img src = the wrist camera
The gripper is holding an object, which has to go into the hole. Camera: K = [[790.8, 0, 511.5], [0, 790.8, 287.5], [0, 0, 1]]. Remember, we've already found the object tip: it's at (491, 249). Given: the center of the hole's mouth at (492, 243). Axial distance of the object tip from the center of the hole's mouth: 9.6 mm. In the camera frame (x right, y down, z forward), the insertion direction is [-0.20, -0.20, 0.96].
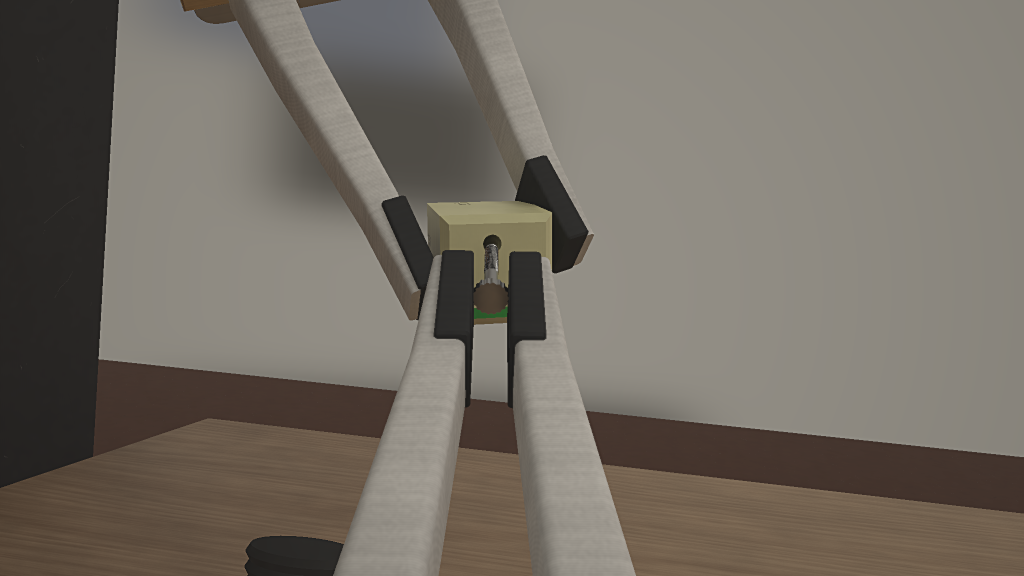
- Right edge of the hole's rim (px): (501, 243)
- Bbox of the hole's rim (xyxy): [483, 234, 501, 253]
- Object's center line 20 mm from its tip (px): (490, 294)
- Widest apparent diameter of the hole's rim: 19 px
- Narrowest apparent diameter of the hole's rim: 18 px
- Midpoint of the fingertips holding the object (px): (491, 287)
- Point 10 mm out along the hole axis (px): (500, 250)
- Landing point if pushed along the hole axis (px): (484, 243)

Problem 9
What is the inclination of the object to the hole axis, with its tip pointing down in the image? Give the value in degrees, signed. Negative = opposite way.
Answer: -17.1

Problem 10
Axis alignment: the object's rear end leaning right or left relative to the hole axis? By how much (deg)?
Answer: Left, 10.3°

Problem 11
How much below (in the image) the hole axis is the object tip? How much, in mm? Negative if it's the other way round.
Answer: 0
